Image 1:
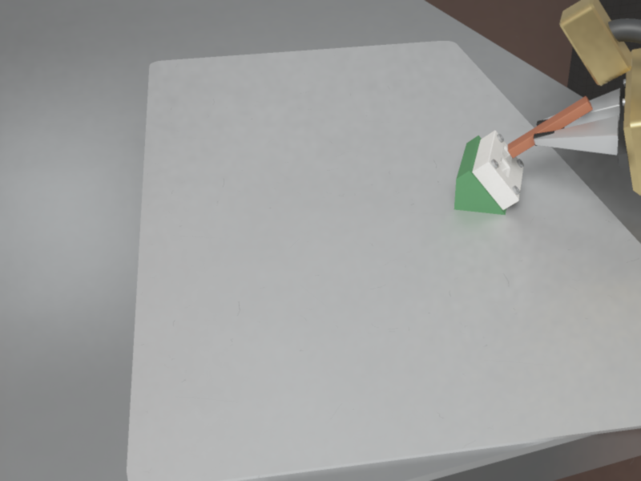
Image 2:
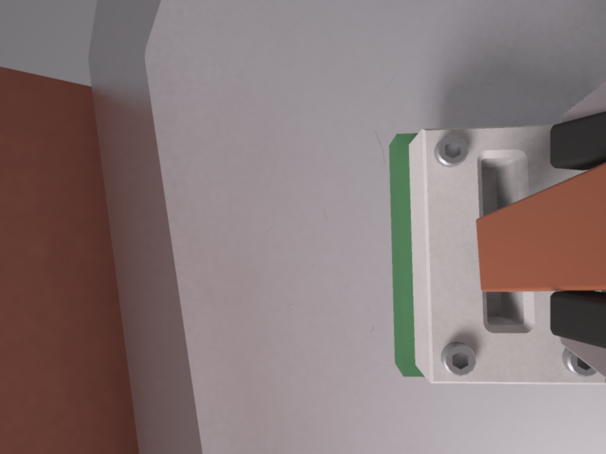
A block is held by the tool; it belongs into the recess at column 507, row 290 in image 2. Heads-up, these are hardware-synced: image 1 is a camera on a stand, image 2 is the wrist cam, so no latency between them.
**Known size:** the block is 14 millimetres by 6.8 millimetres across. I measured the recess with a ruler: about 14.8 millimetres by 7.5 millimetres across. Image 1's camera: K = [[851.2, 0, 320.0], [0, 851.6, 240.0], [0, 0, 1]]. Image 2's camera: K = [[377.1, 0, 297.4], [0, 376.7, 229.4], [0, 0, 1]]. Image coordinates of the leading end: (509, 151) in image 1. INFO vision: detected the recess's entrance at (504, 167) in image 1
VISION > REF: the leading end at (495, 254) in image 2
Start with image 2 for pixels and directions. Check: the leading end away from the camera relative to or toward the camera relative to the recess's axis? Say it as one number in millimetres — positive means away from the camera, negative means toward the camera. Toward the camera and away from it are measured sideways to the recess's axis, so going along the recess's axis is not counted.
-7
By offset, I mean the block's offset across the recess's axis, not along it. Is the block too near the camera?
Yes
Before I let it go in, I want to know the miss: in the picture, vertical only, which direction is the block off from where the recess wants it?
Up
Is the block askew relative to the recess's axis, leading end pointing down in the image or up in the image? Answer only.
down
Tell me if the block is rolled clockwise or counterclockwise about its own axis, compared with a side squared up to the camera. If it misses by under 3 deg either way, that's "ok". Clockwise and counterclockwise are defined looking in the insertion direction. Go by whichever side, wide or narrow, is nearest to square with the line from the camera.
clockwise
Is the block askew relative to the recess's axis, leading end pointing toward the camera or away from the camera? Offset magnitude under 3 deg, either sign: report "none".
none
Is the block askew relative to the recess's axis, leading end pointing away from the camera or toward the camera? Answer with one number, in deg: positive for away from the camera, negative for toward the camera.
-2
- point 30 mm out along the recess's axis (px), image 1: (541, 144)
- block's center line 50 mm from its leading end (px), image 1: (573, 112)
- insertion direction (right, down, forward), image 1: [-0.72, 0.47, 0.51]
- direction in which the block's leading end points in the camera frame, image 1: [-0.78, 0.49, 0.40]
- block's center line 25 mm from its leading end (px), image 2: (594, 233)
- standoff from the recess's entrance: 7 mm
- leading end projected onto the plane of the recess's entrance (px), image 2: (479, 254)
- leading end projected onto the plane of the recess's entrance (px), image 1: (501, 157)
